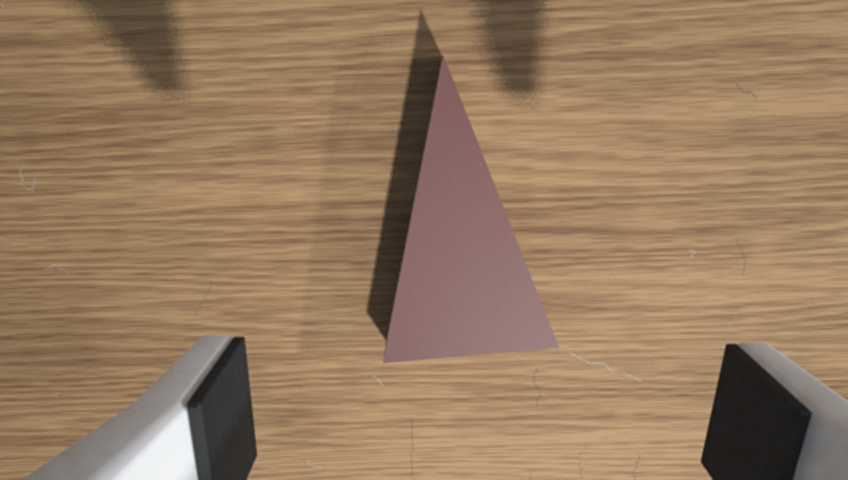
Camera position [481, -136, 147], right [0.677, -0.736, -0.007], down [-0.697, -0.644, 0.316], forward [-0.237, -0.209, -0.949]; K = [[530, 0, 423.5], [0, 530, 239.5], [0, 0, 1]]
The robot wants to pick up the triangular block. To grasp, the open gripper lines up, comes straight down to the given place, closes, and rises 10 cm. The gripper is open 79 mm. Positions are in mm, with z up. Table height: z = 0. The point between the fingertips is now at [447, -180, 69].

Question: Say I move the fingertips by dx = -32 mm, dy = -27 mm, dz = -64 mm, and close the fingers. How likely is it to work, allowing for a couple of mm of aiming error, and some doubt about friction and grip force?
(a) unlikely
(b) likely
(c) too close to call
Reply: a

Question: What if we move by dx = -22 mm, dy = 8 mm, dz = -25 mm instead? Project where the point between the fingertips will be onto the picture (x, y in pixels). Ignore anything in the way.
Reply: [377, 372]

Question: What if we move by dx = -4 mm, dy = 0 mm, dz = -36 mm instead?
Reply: [455, 320]
